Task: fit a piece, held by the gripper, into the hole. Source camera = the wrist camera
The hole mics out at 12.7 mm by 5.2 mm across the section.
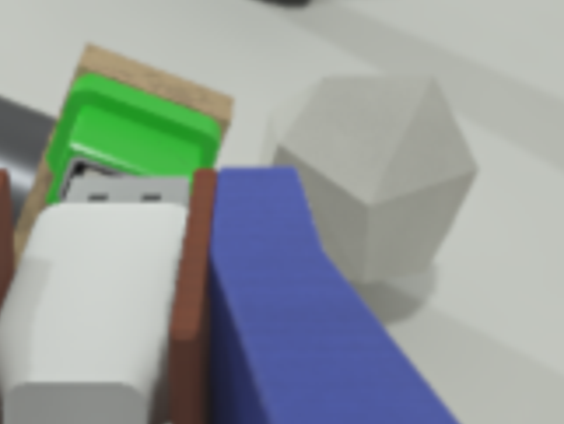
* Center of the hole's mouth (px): x=120, y=197
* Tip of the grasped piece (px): x=131, y=195
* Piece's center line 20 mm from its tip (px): x=108, y=284
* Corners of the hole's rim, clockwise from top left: x=76, y=159, x=180, y=197, x=164, y=235, x=61, y=197
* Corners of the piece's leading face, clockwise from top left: x=72, y=176, x=188, y=175, x=189, y=215, x=74, y=215
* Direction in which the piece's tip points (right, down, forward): [0.00, -0.32, 0.95]
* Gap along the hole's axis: 14.4 mm
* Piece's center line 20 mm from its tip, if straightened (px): x=108, y=285

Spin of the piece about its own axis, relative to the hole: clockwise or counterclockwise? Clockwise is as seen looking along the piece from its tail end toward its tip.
Counterclockwise

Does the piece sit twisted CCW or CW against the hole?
It sits twisted 21.9° CCW.

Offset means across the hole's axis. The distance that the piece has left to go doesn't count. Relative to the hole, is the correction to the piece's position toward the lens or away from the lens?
Away from the lens

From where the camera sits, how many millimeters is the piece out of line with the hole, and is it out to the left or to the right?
1.0 mm, to the right
